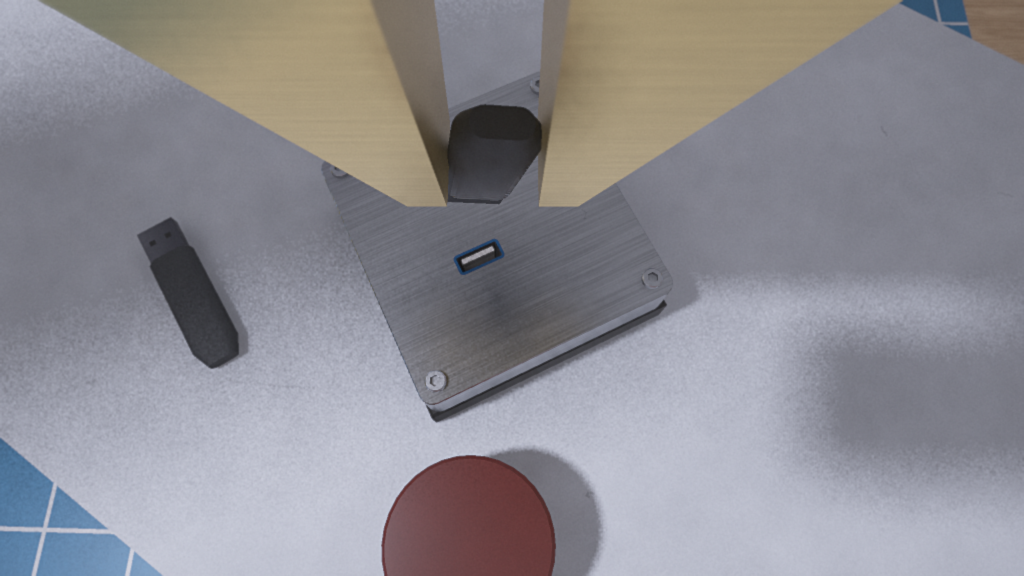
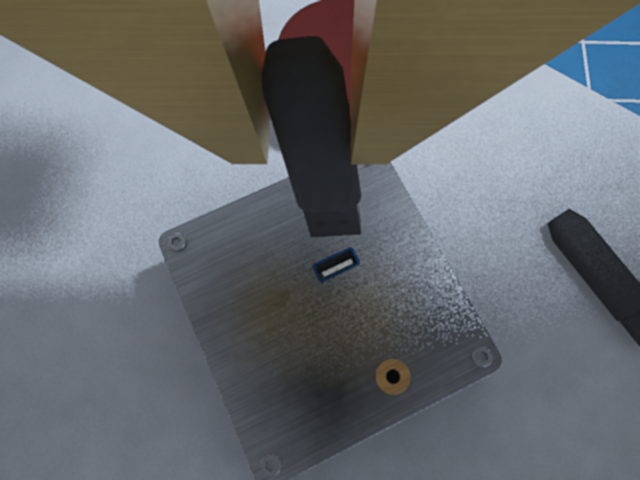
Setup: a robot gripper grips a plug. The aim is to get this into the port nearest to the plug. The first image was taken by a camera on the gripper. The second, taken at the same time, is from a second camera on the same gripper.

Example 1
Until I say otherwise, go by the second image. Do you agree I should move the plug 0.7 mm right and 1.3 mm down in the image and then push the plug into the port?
Not yet. That move goes the wrong way. Swing the plug's top 8° right and 15° down in the image, pivoting on its lower end. Twist it 26° counterclockwise, as seen from its top. Move the plug 0.7 mm right and 1.3 mm up in the image. Then push it straight in.
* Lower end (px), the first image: (473, 193)
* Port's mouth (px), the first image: (479, 256)
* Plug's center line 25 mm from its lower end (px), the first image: (484, 167)
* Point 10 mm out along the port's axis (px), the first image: (477, 243)
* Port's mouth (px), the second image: (336, 264)
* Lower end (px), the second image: (335, 228)
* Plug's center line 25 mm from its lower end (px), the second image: (320, 159)
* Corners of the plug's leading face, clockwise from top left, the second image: (311, 222), (361, 219), (361, 235), (310, 238)
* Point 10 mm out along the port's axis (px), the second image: (336, 255)
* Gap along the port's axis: 37.2 mm
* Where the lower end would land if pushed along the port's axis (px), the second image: (334, 268)
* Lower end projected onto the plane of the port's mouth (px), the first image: (481, 252)
